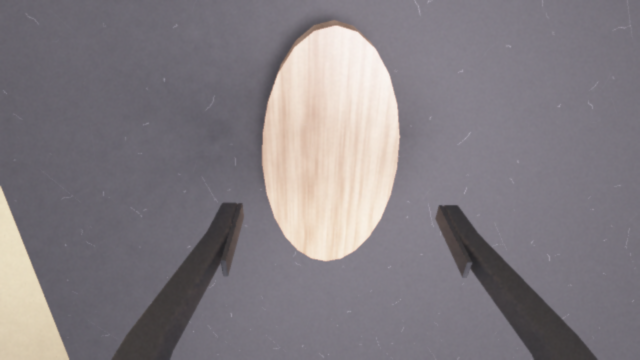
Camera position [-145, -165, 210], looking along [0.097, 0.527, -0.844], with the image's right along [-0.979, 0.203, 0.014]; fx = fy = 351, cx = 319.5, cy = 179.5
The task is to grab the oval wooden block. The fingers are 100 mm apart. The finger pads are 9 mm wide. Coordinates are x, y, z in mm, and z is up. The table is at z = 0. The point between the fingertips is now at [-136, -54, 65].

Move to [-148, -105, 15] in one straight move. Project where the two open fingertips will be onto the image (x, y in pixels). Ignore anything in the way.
[251, 78] and [430, 81]

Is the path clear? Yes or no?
Yes

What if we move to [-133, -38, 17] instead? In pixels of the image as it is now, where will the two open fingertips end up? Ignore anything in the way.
[260, 184] and [411, 186]

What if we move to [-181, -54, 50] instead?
[329, 178] and [513, 180]

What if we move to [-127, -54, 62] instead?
[229, 208] and [418, 210]

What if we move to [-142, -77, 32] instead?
[251, 140] and [429, 143]
